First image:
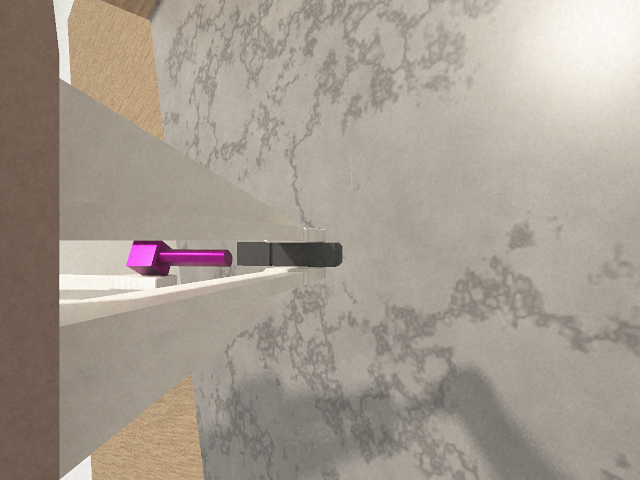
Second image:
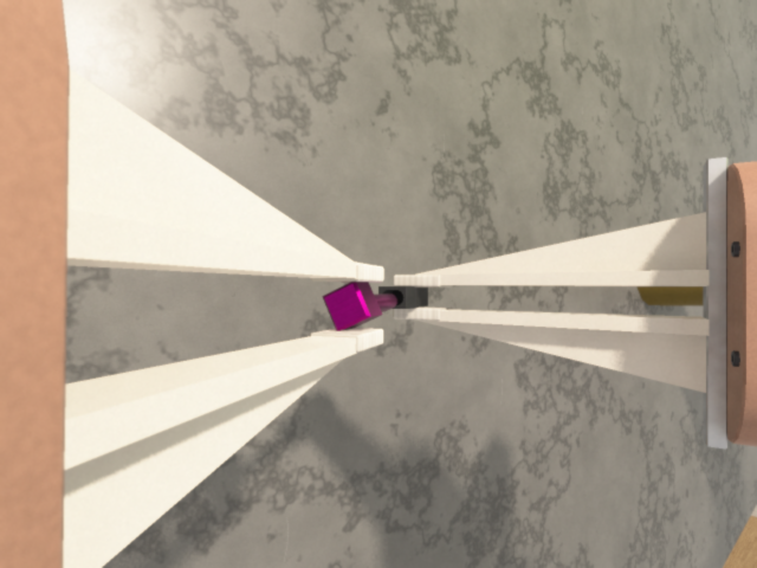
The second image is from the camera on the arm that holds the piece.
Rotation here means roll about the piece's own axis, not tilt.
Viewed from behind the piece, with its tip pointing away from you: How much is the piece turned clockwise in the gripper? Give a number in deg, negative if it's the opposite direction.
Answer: -25

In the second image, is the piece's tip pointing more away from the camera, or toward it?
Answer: Away

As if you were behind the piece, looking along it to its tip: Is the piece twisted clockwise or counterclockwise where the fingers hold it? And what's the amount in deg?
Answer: Counterclockwise, 25 degrees

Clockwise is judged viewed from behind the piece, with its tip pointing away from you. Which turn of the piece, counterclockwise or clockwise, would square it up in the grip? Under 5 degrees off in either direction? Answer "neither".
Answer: Clockwise

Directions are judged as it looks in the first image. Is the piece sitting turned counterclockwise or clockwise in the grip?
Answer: Clockwise
